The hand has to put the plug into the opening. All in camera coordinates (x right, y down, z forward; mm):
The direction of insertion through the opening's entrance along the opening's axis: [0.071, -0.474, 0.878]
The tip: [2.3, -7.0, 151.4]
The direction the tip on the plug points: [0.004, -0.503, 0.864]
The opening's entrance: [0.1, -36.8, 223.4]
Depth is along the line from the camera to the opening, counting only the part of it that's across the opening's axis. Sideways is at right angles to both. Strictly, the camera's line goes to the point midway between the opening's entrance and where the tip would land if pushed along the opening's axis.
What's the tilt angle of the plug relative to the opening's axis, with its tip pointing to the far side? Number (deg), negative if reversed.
-1
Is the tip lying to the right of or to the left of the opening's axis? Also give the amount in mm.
right, 6.3 mm
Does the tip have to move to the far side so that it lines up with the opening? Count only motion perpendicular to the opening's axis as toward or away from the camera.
yes
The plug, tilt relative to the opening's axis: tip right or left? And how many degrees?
left, 4 degrees
